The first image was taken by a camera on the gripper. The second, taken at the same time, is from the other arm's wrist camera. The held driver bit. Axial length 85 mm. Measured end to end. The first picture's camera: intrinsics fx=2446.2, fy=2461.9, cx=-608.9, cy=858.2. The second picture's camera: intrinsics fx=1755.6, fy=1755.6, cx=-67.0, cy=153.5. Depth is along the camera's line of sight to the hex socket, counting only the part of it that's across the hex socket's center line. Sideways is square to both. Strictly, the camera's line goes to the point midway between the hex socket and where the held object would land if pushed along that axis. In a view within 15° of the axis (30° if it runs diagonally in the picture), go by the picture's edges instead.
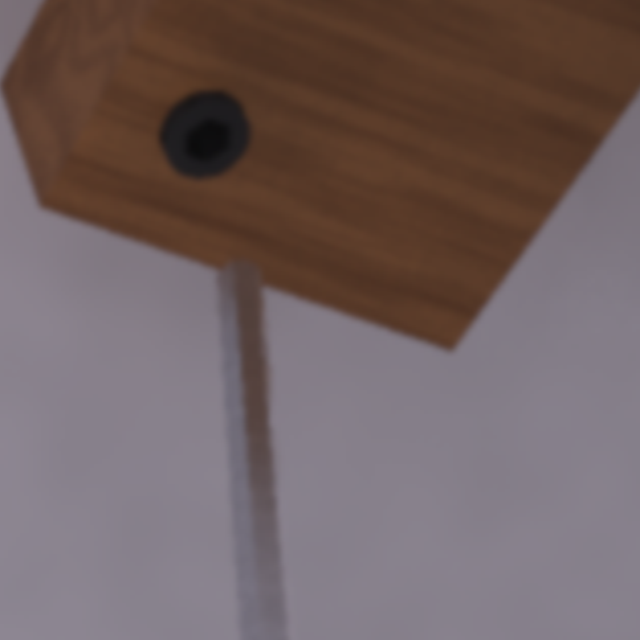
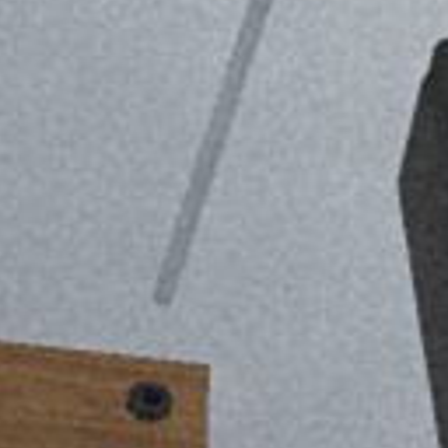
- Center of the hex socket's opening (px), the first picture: (207,140)
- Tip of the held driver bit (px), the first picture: (239,276)
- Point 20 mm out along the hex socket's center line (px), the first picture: (264,264)
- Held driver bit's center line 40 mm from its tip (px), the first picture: (264,599)
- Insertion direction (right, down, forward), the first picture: [0.04, -0.67, 0.74]
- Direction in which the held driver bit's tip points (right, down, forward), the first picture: [0.21, -0.68, 0.71]
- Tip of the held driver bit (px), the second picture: (161,300)
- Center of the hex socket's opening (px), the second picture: (150,397)
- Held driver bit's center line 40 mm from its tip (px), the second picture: (238,69)
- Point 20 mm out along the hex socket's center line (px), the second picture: (164,298)
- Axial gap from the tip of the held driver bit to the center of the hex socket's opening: 17 mm
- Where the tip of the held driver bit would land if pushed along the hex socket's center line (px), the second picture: (150,384)
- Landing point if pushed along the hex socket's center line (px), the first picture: (192,170)
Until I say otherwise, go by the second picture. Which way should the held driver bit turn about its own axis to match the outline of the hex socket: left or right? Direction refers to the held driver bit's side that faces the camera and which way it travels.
Left
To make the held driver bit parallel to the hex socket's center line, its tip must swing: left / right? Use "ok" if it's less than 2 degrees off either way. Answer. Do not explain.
Right
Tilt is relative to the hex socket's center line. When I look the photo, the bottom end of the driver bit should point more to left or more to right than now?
right
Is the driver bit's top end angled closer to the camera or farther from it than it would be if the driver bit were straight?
It's angled farther from the camera.
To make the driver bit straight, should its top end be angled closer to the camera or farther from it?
It should be angled closer to the camera.
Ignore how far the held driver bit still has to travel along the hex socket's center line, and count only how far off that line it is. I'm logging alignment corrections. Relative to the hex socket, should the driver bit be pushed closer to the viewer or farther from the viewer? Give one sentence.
It should be pushed closer to the viewer.
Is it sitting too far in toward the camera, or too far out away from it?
Too far out away from it
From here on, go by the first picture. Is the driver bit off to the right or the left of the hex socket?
It's off to the left.
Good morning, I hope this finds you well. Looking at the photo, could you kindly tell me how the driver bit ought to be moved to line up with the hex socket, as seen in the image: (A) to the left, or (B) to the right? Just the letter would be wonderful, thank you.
B
